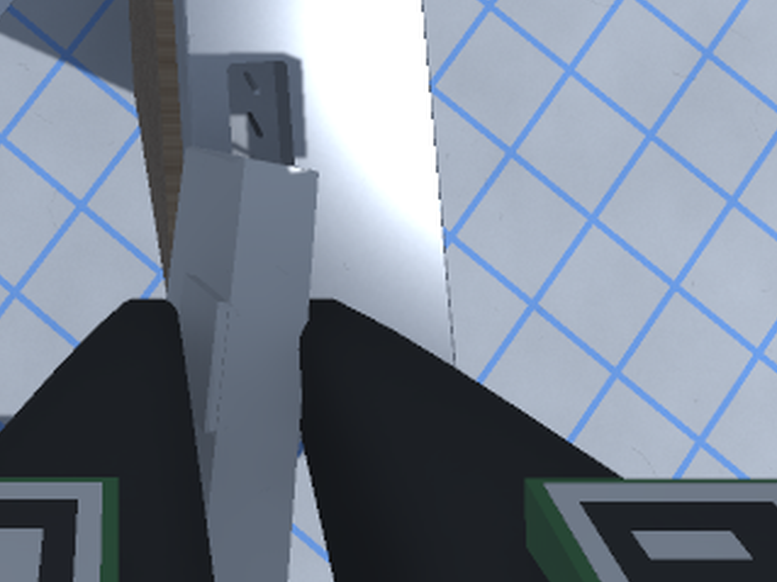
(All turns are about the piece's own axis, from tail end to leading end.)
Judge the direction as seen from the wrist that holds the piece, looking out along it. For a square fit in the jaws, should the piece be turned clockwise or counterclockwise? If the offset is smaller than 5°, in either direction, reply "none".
Counterclockwise
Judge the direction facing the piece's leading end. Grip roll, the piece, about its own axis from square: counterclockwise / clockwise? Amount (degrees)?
Counterclockwise, 10°
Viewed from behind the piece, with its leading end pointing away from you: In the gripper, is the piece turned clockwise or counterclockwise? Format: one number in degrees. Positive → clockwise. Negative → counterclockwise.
+10
